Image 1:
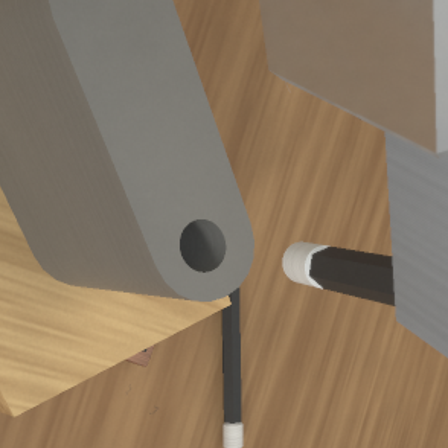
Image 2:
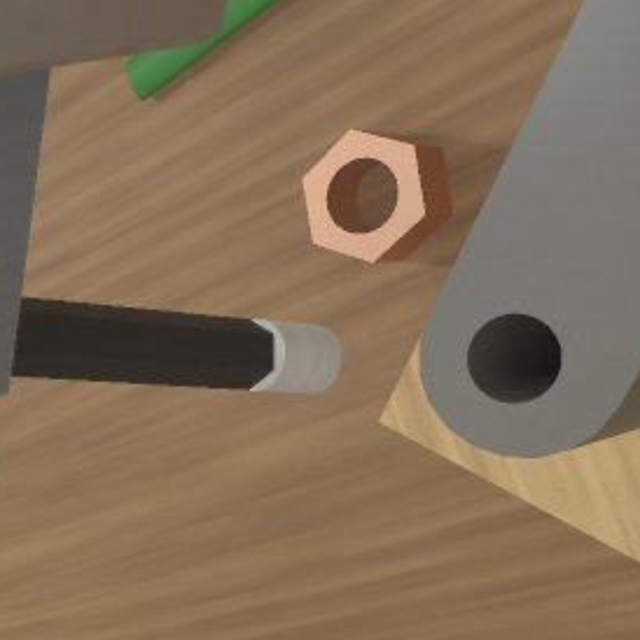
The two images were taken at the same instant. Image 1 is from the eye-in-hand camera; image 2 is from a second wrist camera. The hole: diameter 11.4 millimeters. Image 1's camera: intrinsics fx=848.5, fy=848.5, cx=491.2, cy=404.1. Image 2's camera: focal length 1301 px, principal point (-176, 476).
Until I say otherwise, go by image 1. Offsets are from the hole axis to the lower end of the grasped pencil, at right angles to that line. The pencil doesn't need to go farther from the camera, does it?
Yes, it does.
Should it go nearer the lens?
No
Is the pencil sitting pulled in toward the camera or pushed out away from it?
Pulled in toward the camera, 5.2 mm.
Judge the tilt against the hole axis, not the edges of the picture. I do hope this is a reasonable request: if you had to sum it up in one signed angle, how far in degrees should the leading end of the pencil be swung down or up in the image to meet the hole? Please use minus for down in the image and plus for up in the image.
-3°
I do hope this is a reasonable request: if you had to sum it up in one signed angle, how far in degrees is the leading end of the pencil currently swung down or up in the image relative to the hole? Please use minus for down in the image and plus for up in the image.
+3°
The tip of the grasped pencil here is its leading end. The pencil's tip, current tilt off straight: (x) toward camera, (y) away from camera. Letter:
y
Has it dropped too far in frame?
Yes
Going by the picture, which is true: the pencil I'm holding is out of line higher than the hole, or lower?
lower
